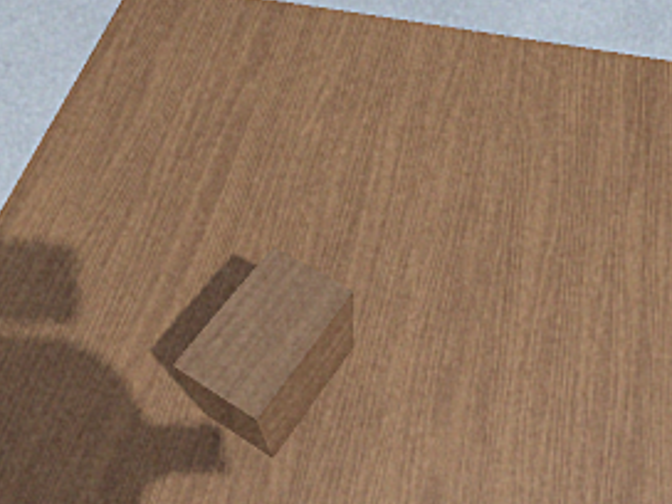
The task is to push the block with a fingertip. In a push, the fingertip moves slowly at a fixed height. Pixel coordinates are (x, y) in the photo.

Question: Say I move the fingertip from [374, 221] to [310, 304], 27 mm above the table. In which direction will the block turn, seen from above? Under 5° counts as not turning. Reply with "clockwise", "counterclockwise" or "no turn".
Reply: no turn

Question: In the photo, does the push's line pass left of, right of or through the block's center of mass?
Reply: Through it

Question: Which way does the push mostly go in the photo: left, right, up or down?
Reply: down
